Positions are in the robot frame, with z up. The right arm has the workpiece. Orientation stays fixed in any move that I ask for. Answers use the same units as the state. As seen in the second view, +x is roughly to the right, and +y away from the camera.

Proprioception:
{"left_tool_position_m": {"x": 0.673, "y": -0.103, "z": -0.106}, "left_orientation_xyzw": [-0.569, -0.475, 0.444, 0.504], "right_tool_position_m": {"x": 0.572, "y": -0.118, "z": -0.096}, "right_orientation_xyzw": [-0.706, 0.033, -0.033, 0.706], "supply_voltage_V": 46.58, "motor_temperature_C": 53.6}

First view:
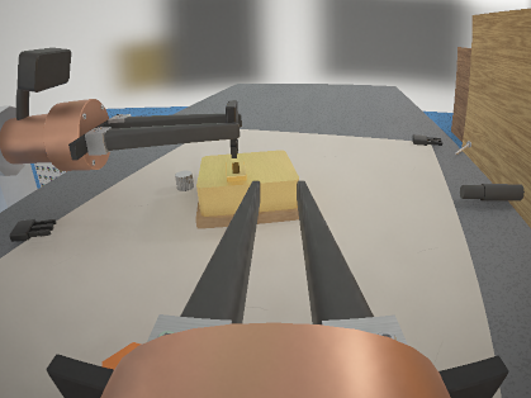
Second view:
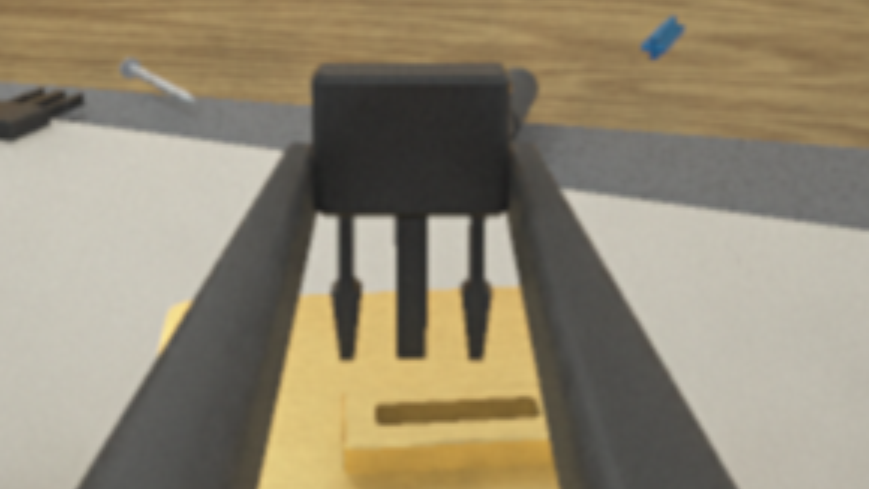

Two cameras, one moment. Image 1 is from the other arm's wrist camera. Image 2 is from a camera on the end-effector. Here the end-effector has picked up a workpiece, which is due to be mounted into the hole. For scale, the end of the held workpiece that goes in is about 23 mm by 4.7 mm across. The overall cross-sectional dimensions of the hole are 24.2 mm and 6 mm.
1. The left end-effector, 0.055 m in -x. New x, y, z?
{"x": 0.618, "y": -0.103, "z": -0.106}
